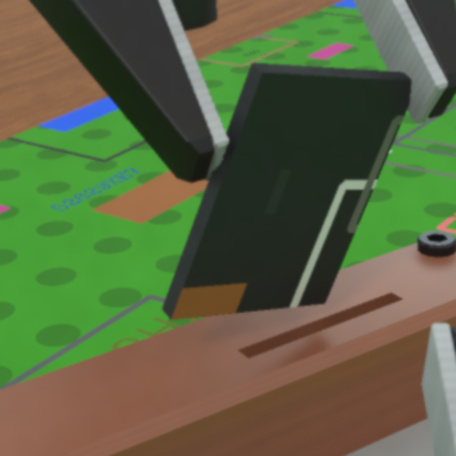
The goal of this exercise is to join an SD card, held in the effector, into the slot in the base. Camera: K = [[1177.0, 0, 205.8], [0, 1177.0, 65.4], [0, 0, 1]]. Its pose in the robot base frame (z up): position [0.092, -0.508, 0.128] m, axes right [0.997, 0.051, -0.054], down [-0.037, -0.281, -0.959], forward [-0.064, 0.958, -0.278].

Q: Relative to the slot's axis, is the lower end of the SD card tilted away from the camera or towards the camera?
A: Away

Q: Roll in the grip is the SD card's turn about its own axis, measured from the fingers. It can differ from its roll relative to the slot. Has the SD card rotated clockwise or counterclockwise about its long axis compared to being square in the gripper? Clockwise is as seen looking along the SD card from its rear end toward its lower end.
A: Counterclockwise

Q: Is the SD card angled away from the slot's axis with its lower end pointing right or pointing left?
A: Left

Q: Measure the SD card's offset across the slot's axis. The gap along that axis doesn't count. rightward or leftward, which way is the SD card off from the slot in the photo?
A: leftward

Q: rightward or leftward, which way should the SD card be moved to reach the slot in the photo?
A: rightward

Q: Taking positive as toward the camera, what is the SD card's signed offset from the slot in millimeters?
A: +5.6 mm

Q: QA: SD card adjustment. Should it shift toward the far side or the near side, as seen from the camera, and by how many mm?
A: Far side, 5.6 mm

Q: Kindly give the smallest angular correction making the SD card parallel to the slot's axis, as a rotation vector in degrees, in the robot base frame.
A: [-3, -21, 0]

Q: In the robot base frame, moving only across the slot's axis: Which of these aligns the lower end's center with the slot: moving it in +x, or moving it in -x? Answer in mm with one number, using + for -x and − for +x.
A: -9.3

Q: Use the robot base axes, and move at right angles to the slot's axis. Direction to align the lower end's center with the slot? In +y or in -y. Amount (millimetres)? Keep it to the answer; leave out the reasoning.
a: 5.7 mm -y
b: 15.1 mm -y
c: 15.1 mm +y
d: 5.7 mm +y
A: d
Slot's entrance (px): (323, 323)
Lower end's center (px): (246, 307)
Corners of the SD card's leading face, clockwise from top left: (161, 310), (314, 295), (324, 305), (170, 321)
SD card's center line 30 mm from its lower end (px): (333, 87)
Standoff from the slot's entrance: 5.5 mm
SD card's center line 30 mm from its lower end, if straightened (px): (235, 68)
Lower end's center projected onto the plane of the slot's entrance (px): (248, 348)
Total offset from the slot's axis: 10.9 mm
